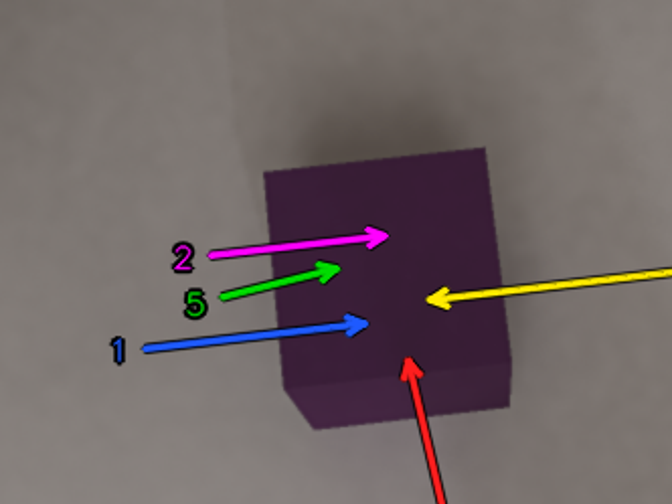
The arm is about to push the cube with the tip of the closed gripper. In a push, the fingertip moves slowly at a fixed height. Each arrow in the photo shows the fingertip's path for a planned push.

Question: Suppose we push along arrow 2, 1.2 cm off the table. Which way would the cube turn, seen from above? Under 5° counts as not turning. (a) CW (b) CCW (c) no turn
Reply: a
